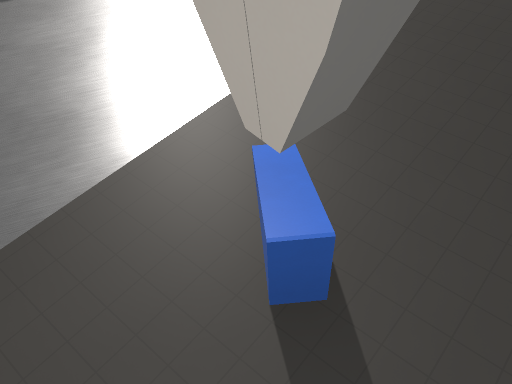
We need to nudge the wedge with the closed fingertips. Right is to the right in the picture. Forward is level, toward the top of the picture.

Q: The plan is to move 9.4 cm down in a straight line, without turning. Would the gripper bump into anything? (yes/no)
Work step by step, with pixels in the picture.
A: Path of the gripper's tip: (296, 122) to (290, 344)
Height above the table: 12.6 cm to 3.2 cm
Nothing is in the way.
Answer: no
